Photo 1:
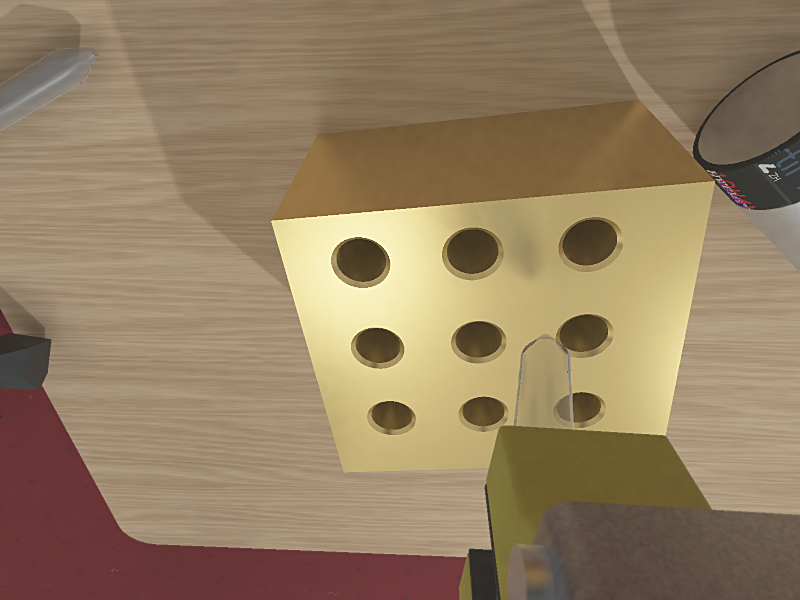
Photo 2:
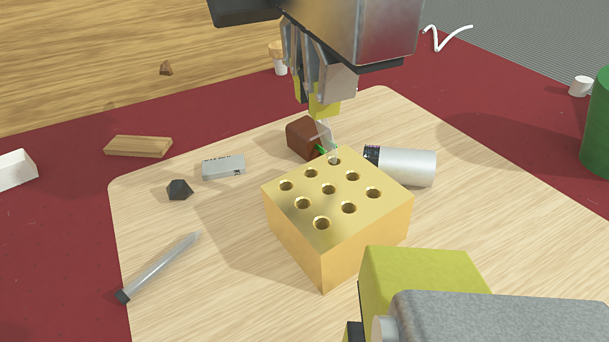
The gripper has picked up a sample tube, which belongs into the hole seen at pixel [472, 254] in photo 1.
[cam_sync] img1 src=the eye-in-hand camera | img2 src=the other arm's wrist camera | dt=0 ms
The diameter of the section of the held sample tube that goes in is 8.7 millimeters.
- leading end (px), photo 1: (545, 338)
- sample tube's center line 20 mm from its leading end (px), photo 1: (544, 400)
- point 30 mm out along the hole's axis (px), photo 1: (479, 355)
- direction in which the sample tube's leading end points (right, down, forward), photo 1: [0.23, -0.43, 0.87]
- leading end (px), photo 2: (334, 163)
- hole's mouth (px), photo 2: (310, 172)
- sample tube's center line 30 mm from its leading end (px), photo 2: (324, 129)
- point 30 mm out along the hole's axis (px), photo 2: (308, 140)
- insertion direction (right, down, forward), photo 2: [0.06, 0.74, 0.67]
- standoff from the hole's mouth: 10.9 mm
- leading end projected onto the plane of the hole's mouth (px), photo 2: (334, 174)
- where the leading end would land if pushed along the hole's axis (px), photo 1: (538, 304)

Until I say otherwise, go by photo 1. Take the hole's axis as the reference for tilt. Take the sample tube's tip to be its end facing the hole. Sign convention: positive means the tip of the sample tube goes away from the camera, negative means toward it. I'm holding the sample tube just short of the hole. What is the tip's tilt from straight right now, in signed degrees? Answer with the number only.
11

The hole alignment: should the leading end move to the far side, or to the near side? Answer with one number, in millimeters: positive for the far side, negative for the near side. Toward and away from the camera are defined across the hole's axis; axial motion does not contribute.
-14.3

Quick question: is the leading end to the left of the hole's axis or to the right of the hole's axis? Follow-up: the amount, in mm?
right, 11.2 mm

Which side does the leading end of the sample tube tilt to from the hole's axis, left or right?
right

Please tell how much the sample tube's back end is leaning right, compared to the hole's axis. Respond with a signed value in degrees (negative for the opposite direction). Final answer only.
-8

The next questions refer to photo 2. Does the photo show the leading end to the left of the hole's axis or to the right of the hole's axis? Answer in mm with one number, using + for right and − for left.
+17.9
